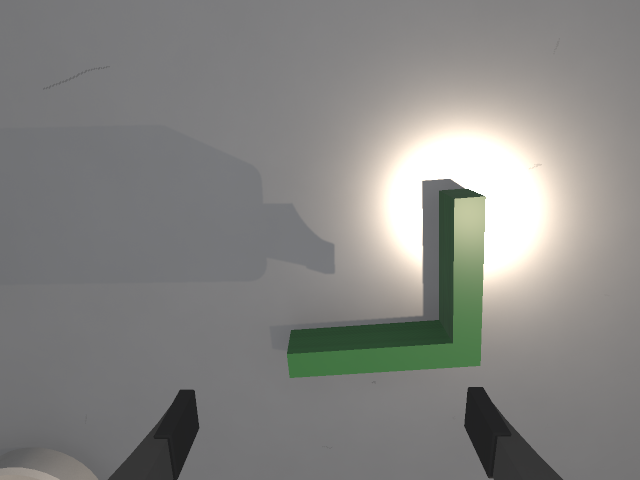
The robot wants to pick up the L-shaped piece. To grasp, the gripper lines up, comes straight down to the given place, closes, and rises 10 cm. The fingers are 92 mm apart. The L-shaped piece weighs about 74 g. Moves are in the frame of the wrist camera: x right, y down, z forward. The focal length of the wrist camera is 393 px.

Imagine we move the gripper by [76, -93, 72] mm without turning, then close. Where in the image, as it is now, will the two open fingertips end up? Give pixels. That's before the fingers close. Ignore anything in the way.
[383, 174] and [559, 170]

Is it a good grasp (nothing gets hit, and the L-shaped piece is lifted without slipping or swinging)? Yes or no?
No

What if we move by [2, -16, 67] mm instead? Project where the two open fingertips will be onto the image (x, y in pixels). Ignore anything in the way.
[241, 321] and [419, 319]

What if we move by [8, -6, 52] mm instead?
[247, 349] and [440, 347]
